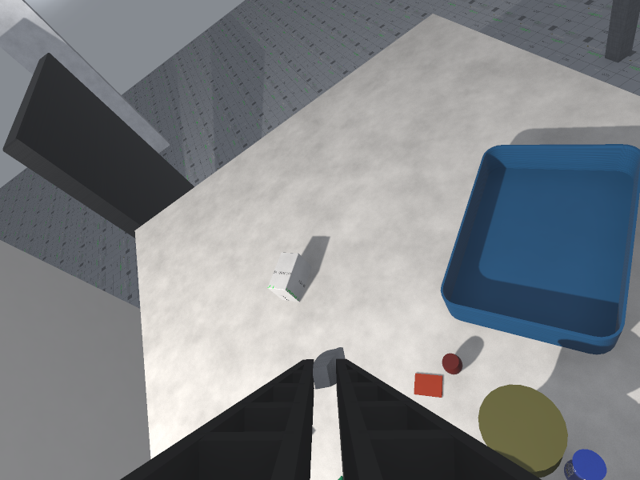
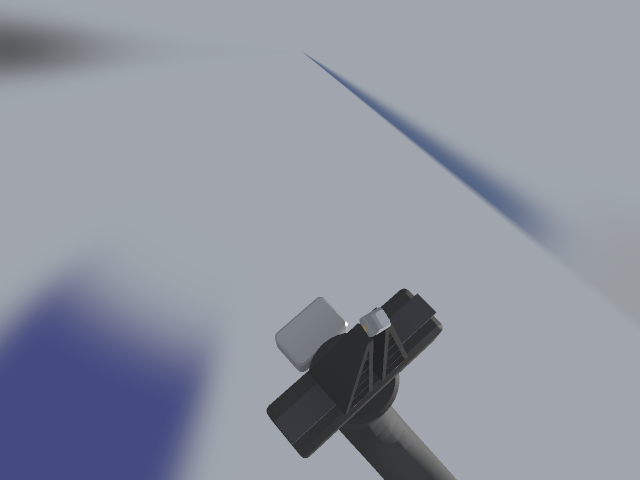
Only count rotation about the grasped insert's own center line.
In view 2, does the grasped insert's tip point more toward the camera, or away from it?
toward
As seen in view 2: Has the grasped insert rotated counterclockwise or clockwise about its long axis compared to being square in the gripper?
clockwise
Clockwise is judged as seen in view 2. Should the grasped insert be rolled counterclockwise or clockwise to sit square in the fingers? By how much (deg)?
11° counterclockwise
